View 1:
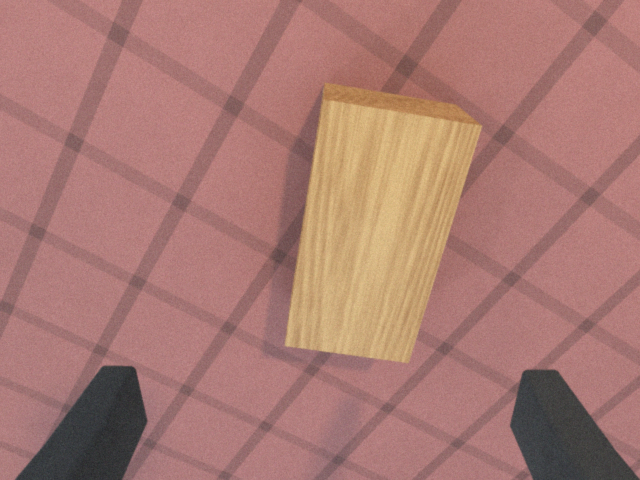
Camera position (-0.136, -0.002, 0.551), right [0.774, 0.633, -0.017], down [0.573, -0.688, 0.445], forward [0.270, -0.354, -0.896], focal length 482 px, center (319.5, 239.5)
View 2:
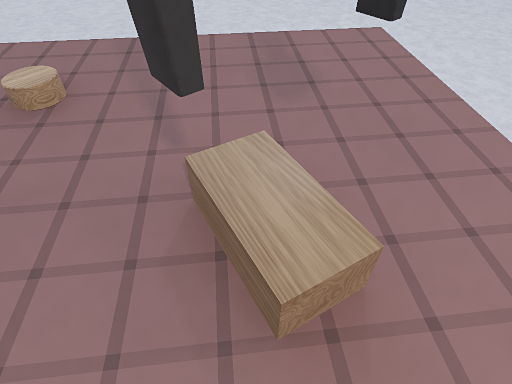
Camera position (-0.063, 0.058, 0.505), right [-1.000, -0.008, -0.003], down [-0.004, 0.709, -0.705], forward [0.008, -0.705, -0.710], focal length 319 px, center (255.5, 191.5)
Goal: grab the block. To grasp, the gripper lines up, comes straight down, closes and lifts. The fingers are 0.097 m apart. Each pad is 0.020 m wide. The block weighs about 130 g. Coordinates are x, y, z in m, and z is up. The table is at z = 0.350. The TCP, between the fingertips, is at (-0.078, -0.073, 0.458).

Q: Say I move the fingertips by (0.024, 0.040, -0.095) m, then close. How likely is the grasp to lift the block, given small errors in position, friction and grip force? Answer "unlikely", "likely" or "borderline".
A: unlikely
